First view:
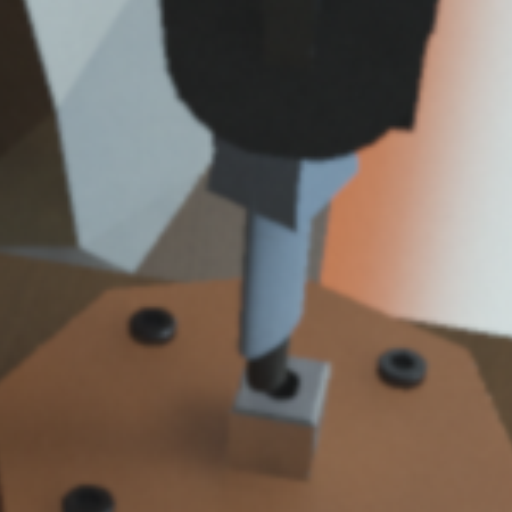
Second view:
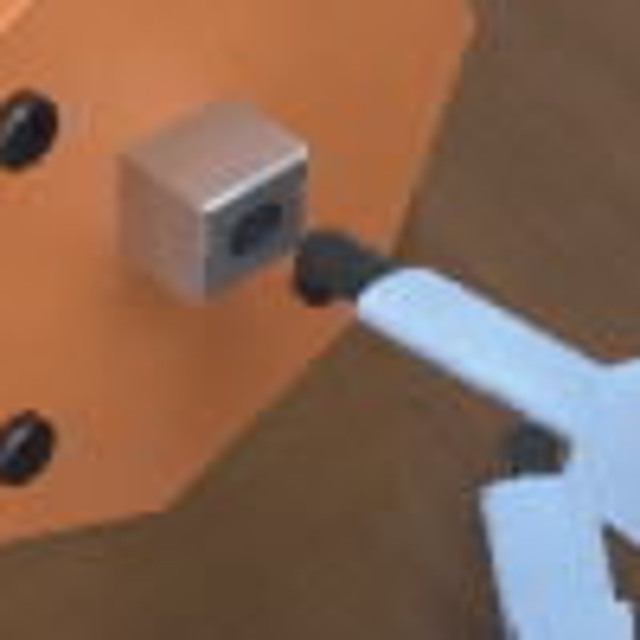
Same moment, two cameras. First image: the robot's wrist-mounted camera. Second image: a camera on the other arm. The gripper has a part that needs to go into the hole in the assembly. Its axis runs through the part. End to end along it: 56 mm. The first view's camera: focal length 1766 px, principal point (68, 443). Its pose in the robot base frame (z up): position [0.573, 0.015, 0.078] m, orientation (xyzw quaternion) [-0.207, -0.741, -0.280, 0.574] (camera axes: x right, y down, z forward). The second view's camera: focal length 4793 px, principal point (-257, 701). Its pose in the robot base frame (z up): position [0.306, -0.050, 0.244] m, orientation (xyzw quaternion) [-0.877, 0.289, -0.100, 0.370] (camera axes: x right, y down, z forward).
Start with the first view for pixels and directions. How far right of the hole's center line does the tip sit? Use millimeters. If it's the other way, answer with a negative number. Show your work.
Tip at (266, 377), hole at (281, 384)
Gap along the axis ≈ 2.6 mm
Pushed straight in, it lands at (263, 400)
Its miss has a component of 16.1 px left
Scale that way ≈ 11.53 px/mm
Offset = 16.1 / 11.53 = 1.4 mm
So: -1.4
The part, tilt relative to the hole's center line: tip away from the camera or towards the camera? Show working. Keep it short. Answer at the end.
Tip at (266, 377)
20 mm back along its center line: (280, 202)
If it were straight, that would be at (285, 187)
The difference has a component of 14.9 px towards the camera
At about 7.61 px/mm, that's 14.9 / 7.61 = 2.0 mm
Its rear end leans asin(2.0 / 20) = 6° that way, so its tip points away from the camera
So: Away
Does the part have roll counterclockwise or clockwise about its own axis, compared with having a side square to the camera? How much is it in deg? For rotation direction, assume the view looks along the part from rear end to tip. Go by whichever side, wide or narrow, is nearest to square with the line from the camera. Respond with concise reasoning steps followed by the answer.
Across its tip, its midline runs from (252, 370) to (280, 385)
Square to the camera, that would run from (249, 376) to (283, 379)
So it's rolled about 31° clockwise
So: Clockwise, 31°
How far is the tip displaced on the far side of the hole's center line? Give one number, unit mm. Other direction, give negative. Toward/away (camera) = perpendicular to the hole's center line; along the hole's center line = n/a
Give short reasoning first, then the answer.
The first view: tip at (266, 377), hole at (281, 384)
The second view: tip at (315, 248), hole at (255, 229)
Let g be the gap along the axis, d the offset away from the first view's camera, and s the offset to the right in the first view
s ≈ -1.4 mm
In the first view it looks 0.4 mm out along the axis: 0.75 g + 0.67 d = 0.4
In the second view it looks 3.5 mm out along the axis: 0.84 g - 0.31 d - 0.45 s = 3.5
Solving: g = 2.6 mm, d = -2.3 mm
So: -2.3
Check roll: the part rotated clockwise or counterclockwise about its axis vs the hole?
Clockwise
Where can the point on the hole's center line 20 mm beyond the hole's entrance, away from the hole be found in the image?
(302, 198)
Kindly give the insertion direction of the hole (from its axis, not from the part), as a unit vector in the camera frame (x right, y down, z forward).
[0.00, 0.72, 0.70]
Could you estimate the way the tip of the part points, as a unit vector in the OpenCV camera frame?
[0.03, 0.65, 0.76]
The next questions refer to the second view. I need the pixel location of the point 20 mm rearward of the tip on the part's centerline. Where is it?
(588, 405)
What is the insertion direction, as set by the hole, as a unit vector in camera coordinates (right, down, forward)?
[-0.63, -0.53, 0.57]
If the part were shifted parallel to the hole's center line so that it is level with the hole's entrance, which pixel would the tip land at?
(284, 227)
